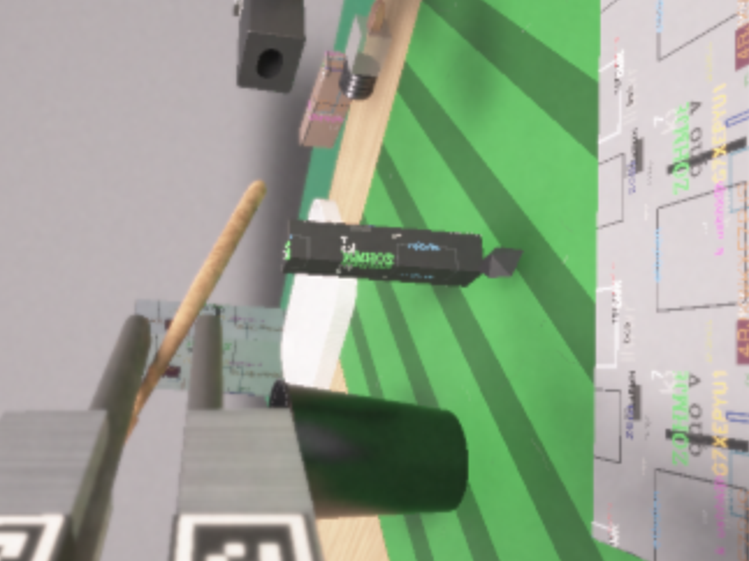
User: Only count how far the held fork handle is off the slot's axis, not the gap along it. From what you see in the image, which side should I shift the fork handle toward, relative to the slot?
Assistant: The right
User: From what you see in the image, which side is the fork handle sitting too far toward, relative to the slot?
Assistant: The left
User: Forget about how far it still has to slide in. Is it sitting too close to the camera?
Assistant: No
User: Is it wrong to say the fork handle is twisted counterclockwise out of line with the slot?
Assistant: Yes
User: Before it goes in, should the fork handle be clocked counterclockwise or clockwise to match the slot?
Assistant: counterclockwise
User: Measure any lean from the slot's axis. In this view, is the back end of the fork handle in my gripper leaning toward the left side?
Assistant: Yes
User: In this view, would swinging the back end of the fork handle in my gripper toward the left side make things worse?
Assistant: Yes
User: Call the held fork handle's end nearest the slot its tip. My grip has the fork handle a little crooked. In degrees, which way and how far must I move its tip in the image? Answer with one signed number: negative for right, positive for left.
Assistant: 18°
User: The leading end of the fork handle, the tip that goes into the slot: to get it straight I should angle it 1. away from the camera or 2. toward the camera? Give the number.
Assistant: 2
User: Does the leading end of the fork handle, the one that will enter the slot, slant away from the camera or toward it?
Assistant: away
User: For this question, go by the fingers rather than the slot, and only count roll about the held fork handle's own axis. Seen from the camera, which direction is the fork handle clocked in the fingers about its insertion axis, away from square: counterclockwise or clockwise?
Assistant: clockwise
